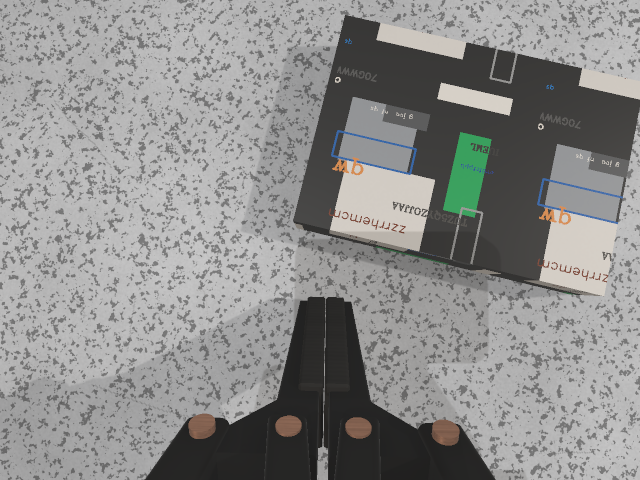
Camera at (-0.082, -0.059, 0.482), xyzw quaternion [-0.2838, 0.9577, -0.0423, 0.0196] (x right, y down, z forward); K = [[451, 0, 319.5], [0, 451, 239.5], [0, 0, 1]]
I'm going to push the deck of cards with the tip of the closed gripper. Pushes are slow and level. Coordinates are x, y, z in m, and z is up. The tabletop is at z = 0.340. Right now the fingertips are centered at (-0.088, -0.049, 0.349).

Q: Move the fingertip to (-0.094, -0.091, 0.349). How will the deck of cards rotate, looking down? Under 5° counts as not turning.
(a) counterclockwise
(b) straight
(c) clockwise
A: b
